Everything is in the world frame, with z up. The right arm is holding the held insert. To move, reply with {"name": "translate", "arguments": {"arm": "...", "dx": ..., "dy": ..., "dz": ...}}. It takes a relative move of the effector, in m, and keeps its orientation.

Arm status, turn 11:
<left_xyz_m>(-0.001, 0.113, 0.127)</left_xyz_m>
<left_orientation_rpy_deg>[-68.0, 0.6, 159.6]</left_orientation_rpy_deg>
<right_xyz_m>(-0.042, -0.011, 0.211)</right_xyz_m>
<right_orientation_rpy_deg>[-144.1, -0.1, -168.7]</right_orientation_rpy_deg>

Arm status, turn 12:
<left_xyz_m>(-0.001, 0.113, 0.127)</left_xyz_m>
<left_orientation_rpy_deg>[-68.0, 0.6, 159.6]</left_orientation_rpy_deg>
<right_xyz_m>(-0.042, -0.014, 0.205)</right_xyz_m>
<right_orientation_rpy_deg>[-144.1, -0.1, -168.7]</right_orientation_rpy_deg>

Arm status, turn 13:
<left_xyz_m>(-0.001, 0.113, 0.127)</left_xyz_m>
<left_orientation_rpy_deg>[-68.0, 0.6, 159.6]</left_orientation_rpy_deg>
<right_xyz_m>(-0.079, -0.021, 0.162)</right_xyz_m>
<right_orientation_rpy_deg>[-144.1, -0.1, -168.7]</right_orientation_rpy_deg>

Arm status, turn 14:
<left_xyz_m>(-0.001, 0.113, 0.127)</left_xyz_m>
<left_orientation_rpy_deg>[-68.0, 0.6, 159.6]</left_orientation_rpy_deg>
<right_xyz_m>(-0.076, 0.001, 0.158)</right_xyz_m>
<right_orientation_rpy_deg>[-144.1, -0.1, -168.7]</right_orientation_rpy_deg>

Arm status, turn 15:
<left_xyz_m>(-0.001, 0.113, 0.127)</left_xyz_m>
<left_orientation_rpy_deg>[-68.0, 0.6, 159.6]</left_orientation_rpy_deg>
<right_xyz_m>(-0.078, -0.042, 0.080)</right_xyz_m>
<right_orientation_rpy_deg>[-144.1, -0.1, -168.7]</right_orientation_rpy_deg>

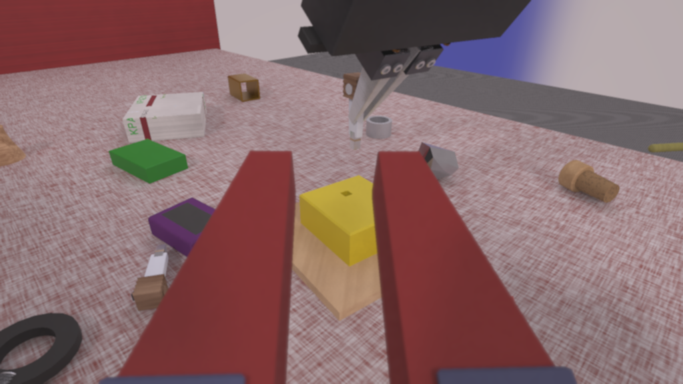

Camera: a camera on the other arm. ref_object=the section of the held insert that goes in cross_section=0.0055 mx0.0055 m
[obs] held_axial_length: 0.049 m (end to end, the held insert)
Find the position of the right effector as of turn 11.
(-0.042, -0.011, 0.211)

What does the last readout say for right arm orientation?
[-144.1, -0.1, -168.7]
